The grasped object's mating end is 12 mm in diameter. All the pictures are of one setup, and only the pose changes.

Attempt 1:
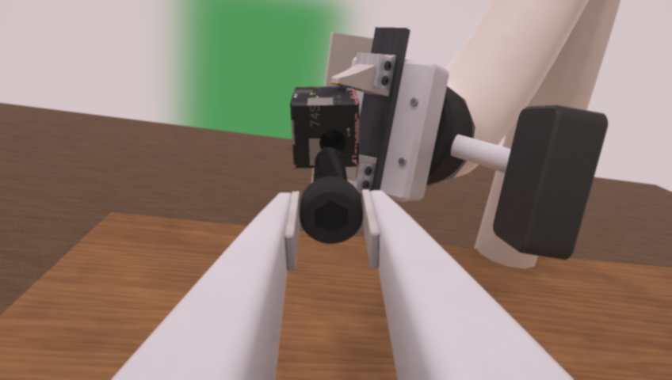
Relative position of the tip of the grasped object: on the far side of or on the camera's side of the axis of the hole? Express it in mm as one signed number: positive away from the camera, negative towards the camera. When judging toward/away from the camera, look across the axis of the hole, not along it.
-1.2
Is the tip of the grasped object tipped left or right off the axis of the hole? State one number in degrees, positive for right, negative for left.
0
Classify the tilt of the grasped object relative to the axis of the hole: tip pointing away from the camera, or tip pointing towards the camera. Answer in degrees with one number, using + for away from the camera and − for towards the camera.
0
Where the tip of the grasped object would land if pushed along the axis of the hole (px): (328, 140)

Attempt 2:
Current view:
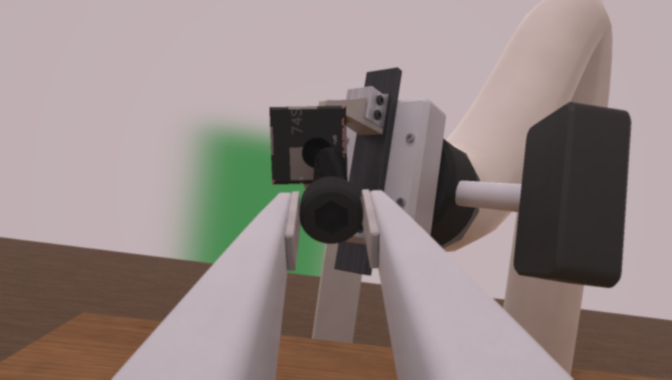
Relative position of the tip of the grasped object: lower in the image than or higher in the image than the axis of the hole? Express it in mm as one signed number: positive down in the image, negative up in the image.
3.3
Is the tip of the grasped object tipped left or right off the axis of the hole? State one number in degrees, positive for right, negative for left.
-1
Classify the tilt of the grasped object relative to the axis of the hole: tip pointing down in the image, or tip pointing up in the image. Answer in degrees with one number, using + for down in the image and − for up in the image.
-18
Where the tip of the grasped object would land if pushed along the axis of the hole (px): (329, 161)

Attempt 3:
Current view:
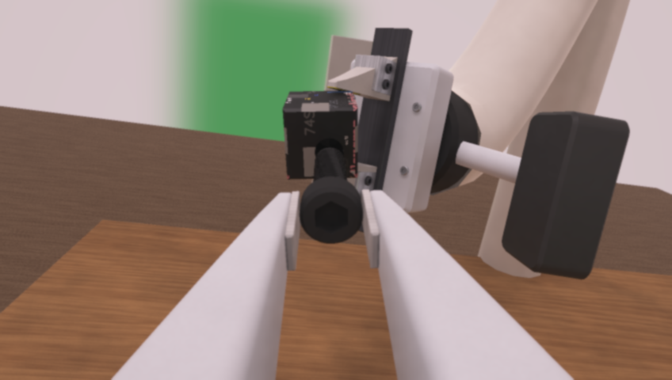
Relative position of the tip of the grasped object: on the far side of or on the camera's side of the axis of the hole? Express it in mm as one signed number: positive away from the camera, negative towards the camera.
0.0
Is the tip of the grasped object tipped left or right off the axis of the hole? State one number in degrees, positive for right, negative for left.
0
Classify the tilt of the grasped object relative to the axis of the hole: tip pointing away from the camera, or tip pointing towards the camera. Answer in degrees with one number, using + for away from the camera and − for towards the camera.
0
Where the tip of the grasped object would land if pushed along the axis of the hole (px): (329, 152)

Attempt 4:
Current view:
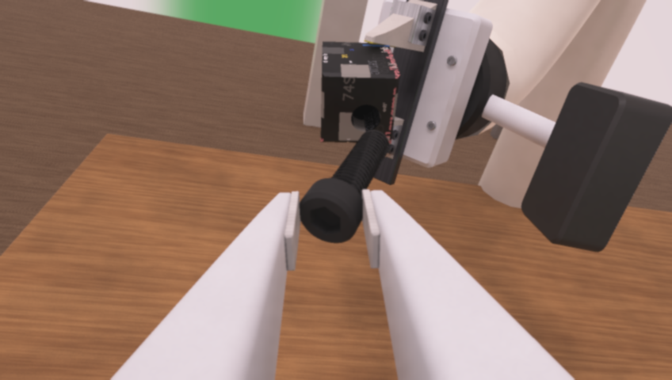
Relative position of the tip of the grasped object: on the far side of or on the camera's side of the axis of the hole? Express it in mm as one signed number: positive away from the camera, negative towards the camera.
1.6
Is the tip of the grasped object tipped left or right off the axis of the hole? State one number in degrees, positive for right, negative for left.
22
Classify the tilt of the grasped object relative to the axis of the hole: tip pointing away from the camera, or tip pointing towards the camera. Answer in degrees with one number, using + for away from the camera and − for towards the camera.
5
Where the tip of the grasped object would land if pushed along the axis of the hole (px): (371, 121)

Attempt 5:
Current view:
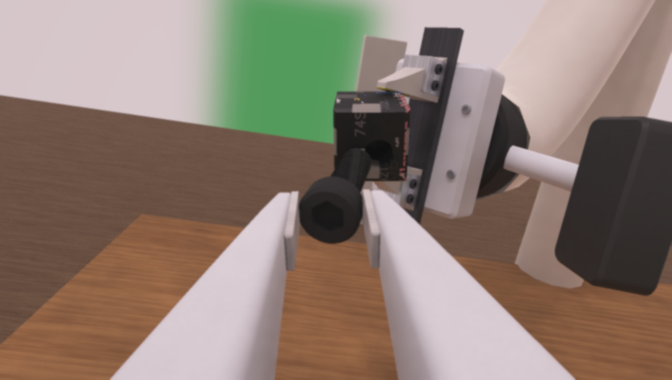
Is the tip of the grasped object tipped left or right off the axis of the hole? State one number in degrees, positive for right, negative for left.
10
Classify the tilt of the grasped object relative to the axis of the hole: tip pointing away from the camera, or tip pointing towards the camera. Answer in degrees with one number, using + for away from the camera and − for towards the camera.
1
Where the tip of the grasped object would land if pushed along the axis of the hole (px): (356, 155)
